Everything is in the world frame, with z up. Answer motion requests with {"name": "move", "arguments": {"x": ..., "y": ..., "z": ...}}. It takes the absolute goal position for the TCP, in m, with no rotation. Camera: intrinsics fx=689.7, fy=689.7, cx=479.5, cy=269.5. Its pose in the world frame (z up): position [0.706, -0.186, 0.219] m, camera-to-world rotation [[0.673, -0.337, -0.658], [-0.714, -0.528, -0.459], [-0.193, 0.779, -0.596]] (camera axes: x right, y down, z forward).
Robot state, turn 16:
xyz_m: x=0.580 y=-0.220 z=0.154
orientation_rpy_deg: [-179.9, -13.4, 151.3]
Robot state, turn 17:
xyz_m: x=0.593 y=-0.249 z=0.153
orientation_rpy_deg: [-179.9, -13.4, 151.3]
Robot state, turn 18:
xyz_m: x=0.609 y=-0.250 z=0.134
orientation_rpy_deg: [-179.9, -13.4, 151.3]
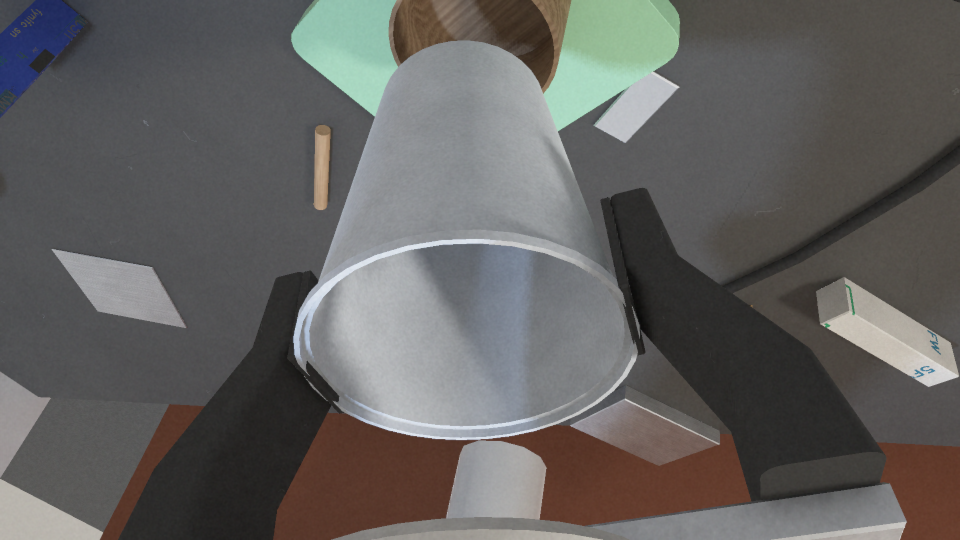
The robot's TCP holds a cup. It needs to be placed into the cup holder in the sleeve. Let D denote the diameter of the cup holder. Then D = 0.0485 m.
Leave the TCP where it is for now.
{"name": "move", "arguments": {"x": 0.609, "y": -0.250, "z": 0.134}}
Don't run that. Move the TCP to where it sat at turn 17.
{"name": "move", "arguments": {"x": 0.593, "y": -0.249, "z": 0.153}}
